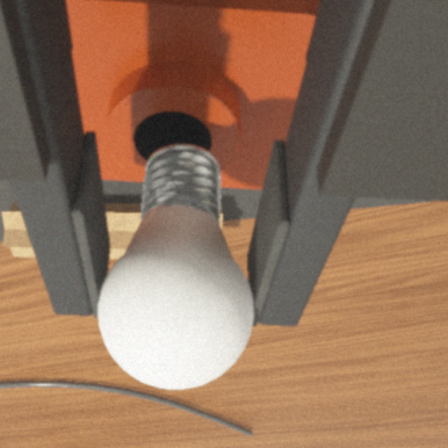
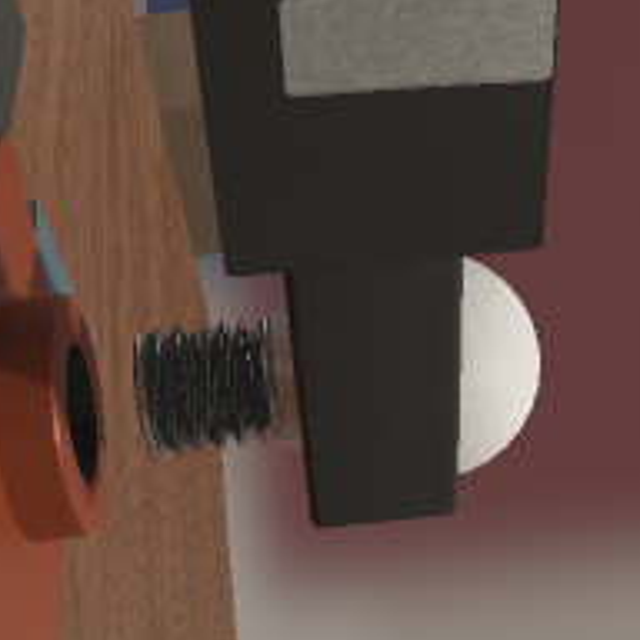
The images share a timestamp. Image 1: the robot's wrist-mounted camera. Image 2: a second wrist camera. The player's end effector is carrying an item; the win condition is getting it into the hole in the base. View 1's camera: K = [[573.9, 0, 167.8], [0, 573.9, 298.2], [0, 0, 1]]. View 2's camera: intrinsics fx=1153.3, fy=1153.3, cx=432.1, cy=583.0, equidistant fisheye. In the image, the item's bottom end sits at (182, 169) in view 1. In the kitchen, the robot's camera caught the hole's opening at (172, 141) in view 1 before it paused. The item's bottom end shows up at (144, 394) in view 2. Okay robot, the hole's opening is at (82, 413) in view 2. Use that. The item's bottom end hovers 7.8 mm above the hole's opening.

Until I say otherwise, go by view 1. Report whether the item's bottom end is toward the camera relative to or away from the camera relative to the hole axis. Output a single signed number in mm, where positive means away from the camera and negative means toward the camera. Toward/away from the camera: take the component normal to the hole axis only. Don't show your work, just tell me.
0.4
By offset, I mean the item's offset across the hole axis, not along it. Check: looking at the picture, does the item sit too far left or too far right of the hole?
Too far right
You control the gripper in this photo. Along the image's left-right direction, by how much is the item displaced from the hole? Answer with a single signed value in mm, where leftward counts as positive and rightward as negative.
-2.7 mm
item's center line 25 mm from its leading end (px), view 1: (178, 264)
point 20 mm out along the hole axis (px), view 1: (168, 211)
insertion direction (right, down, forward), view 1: [0.05, -0.87, 0.49]
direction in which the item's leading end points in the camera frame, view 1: [0.05, -0.87, 0.49]
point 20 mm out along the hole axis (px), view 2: (239, 394)
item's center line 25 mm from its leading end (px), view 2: (340, 372)
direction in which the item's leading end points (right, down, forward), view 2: [-0.99, 0.11, -0.09]
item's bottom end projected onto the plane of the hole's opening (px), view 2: (84, 402)
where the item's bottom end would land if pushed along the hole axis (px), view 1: (184, 143)
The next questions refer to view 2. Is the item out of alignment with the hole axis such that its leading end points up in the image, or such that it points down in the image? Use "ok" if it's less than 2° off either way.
ok
